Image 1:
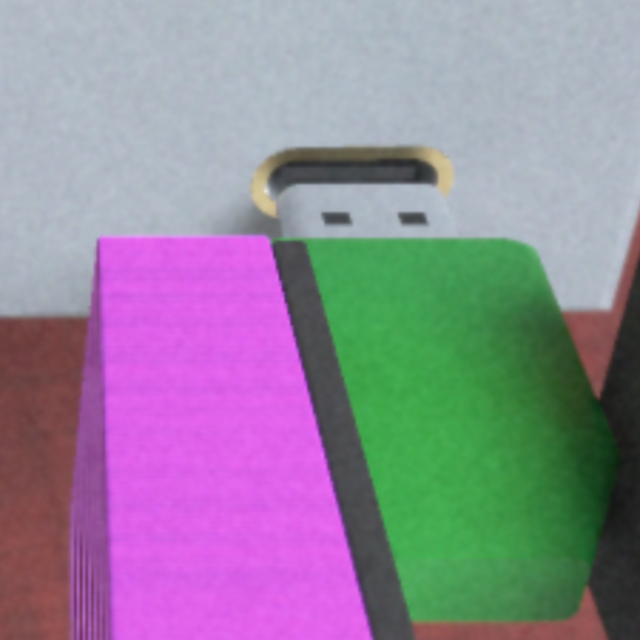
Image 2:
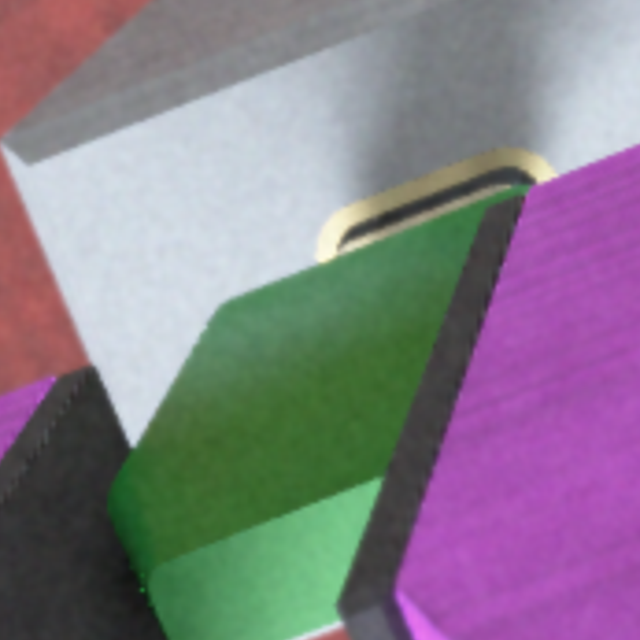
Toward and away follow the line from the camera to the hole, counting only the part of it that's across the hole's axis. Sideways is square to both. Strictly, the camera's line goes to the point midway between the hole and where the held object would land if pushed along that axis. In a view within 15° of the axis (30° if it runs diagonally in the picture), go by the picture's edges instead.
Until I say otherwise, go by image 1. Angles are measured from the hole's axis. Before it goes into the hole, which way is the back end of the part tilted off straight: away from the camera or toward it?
The back end is tilted 2° toward the camera.
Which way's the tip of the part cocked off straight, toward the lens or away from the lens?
Away
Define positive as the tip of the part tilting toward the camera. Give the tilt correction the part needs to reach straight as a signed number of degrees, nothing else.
2
